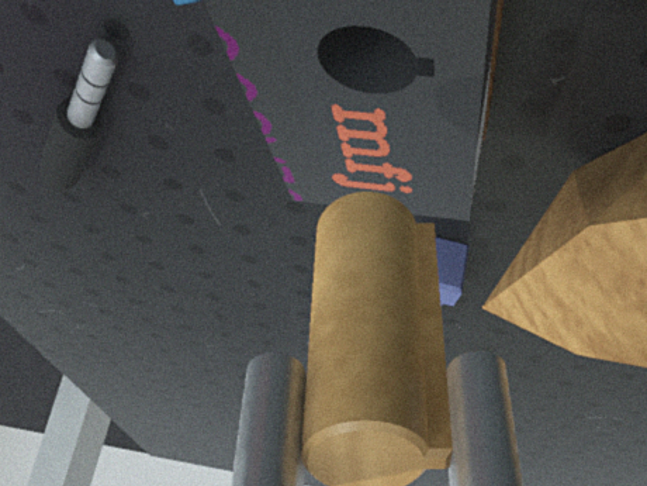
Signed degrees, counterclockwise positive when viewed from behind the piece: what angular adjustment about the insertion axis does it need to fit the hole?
+2.6

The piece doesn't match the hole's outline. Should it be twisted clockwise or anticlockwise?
anticlockwise

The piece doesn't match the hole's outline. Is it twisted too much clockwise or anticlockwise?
clockwise

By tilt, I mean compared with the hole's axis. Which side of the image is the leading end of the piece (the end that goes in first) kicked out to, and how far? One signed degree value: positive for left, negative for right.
5.7°

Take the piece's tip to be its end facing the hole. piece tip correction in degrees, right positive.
5.7

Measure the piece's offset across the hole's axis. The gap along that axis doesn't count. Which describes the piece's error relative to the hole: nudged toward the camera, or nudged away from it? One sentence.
It's nudged away from the camera.

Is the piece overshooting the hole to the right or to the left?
right

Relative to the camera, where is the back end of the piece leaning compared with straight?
Toward the camera

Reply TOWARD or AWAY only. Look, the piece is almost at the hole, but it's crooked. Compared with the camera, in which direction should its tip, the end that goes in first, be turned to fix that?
TOWARD

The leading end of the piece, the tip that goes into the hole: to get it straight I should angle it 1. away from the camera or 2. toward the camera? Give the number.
2
